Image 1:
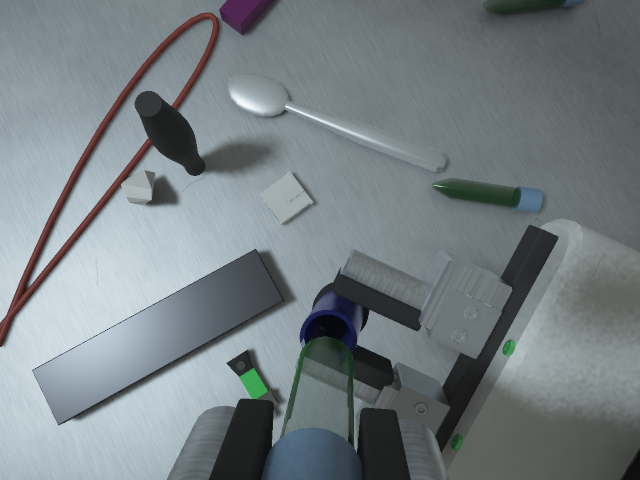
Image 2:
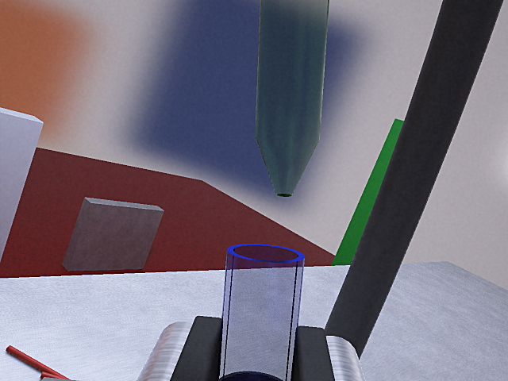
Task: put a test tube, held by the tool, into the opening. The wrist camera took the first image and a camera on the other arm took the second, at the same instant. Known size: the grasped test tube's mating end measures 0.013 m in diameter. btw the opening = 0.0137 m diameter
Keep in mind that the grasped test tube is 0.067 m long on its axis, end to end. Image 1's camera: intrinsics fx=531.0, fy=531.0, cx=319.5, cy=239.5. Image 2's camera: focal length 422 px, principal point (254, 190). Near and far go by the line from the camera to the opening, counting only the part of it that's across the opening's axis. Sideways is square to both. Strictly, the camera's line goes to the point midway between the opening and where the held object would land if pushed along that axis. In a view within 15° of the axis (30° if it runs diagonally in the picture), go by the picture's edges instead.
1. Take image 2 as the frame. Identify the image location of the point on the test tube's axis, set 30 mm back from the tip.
(292, 42)

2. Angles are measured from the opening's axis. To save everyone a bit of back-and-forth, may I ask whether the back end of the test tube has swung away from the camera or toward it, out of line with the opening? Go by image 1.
Away

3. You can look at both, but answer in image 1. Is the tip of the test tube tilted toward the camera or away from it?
toward

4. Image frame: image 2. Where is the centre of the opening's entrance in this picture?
(265, 252)

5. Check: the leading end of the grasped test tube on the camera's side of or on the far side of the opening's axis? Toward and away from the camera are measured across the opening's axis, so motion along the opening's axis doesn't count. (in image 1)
Camera's side

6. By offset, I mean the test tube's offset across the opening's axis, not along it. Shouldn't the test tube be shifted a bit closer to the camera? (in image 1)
No

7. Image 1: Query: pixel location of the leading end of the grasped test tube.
(328, 343)

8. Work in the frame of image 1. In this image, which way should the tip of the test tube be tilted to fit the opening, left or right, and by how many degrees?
Right, 6.4 degrees

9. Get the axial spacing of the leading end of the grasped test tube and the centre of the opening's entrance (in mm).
12.4 mm

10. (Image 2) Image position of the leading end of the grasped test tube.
(284, 195)

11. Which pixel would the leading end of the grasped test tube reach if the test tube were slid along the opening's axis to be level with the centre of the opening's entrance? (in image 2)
(278, 254)

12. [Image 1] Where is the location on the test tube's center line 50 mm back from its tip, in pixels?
(315, 458)

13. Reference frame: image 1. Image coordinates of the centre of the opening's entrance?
(328, 338)

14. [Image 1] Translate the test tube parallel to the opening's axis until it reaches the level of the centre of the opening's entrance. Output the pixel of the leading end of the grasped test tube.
(333, 330)

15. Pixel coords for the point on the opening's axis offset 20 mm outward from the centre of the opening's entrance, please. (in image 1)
(317, 361)

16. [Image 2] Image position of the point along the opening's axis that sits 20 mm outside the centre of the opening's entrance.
(274, 157)
